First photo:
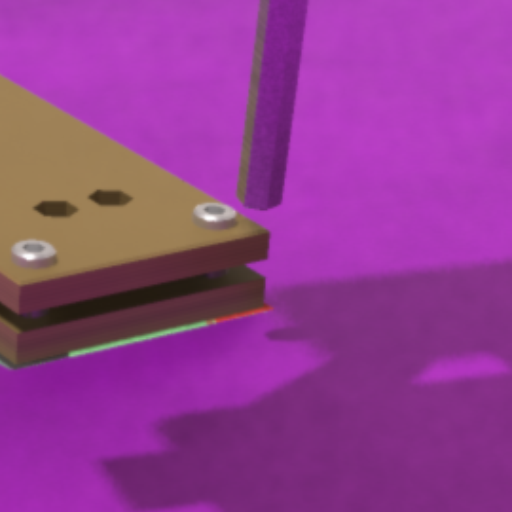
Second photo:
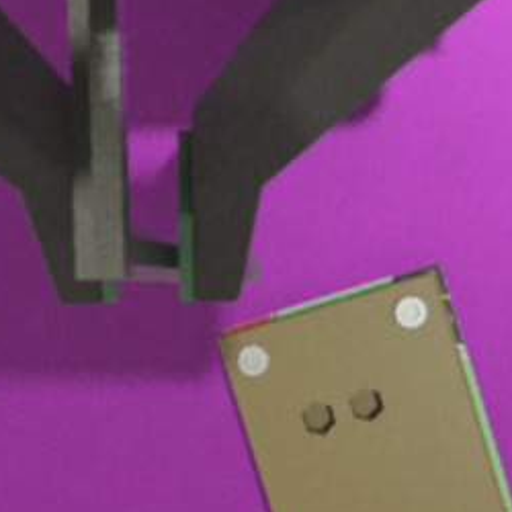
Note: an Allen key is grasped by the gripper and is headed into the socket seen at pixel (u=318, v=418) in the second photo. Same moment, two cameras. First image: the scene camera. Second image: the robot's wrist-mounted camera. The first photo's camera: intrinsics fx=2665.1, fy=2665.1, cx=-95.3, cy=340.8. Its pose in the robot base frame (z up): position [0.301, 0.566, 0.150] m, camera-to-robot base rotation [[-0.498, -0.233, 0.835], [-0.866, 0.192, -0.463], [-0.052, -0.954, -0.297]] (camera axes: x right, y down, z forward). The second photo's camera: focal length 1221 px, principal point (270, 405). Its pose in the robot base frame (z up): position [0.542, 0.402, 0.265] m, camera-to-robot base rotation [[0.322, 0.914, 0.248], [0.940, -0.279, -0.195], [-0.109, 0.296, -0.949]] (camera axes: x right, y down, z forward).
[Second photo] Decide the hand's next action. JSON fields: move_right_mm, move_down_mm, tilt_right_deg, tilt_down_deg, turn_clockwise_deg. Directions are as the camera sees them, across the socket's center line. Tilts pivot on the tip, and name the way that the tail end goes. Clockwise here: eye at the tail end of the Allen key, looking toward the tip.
{"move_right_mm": 11.4, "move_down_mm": 27.1, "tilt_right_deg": 1, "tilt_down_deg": 3, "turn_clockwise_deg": -16}
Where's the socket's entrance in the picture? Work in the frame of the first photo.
(110, 197)
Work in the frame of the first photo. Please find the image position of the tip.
(258, 202)
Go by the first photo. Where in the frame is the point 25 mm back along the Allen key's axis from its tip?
(281, 21)
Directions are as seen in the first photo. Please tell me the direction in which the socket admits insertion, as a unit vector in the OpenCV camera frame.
[-0.03, 0.90, 0.43]
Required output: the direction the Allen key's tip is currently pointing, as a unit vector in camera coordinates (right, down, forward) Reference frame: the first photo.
[-0.05, 0.88, 0.47]
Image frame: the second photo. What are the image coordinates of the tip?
(246, 267)
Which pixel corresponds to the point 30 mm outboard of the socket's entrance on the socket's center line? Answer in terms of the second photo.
(295, 448)
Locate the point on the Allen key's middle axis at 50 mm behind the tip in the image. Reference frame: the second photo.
(172, 259)
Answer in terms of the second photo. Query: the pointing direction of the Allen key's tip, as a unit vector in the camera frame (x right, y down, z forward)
[0.17, -0.09, 0.98]
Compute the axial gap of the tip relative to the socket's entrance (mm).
9.7 mm
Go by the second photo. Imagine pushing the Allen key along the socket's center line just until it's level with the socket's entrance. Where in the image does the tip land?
(255, 266)
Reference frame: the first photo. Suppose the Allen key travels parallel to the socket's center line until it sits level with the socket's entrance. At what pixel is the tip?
(252, 271)
